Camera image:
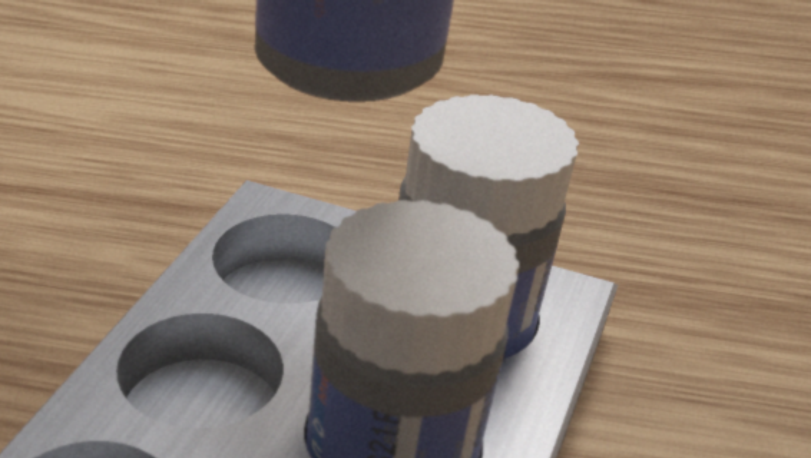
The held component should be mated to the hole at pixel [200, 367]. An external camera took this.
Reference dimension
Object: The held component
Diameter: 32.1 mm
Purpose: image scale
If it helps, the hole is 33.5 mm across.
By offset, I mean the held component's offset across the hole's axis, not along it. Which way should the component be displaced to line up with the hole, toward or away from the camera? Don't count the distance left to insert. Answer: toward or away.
toward

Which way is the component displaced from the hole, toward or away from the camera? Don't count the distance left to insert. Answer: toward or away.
away

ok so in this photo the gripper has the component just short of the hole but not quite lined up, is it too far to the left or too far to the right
too far to the right

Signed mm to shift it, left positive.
25.6 mm
